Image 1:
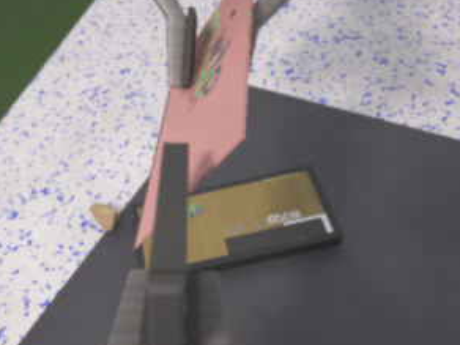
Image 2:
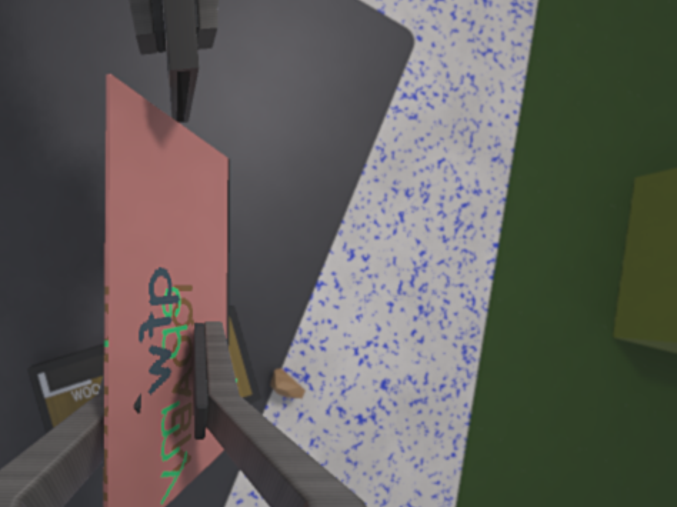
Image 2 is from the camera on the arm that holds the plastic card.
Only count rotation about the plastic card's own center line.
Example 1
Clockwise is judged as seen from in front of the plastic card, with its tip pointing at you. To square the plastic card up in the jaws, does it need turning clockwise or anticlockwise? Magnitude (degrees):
30° anticlockwise
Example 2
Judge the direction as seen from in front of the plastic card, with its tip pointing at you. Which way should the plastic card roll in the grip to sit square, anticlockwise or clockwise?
Anticlockwise
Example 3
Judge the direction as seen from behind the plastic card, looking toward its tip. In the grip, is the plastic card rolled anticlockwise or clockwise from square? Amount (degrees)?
30° anticlockwise
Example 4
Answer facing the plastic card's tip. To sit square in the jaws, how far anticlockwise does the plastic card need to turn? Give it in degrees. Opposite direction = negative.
30
